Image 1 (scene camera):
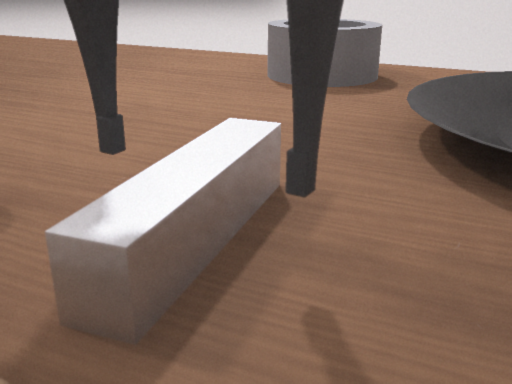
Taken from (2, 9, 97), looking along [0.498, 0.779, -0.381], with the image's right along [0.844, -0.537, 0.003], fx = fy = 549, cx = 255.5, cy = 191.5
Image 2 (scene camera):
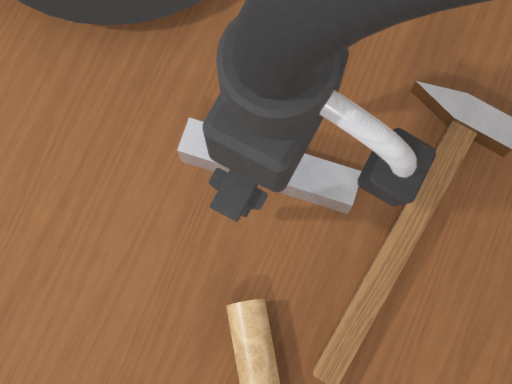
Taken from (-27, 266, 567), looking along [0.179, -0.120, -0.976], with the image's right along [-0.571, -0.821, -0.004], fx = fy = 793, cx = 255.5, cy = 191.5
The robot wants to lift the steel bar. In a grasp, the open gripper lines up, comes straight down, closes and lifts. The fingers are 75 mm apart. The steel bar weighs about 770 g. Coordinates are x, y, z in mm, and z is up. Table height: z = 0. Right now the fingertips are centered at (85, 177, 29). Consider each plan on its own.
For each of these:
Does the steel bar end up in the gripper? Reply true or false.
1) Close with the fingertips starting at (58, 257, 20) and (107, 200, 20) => false
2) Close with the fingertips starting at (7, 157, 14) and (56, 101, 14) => false
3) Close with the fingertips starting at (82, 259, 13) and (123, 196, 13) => false
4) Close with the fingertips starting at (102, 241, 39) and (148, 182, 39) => false
